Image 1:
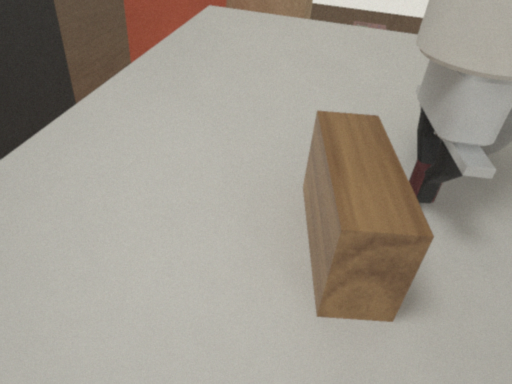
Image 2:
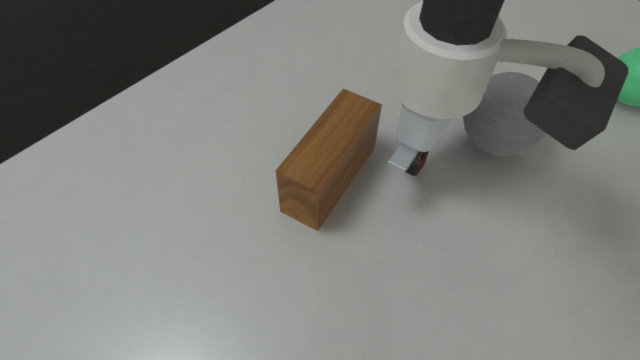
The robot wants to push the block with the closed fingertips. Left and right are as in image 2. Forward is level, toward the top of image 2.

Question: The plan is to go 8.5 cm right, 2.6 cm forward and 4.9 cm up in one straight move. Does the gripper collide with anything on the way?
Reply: Yes.
